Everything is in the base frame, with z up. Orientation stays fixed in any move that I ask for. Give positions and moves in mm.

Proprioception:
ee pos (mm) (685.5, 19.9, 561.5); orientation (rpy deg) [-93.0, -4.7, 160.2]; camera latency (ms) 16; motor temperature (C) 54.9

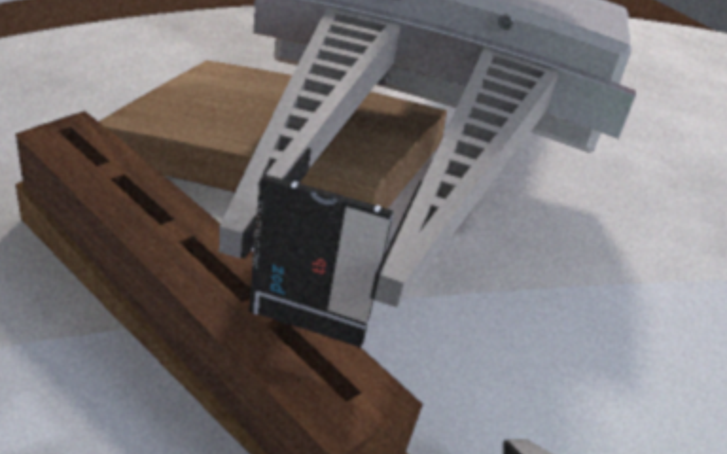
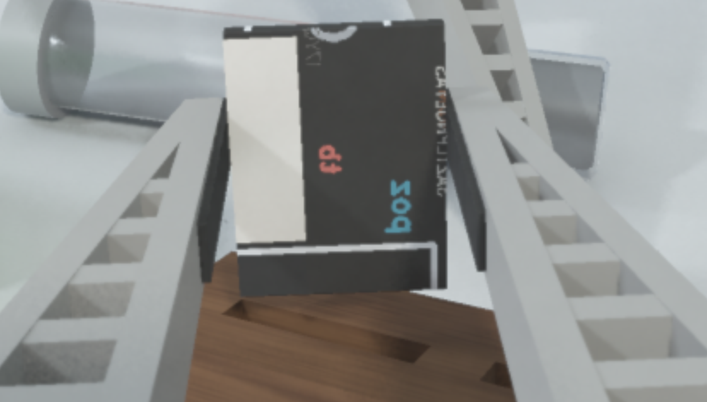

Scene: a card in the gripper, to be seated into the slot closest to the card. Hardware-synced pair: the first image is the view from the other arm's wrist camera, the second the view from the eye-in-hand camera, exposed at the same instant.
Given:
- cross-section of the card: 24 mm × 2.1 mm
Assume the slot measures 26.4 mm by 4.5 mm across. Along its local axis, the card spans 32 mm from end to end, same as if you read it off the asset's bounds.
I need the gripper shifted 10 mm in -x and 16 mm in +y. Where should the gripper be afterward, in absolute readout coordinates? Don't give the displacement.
(675.5, 35.9, 561.5)
